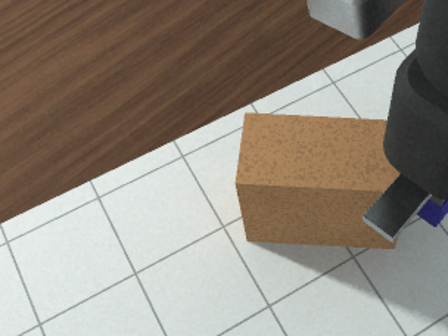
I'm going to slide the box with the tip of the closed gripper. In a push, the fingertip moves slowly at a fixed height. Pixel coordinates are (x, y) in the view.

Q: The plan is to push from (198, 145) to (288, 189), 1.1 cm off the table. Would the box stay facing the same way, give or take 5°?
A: Yes
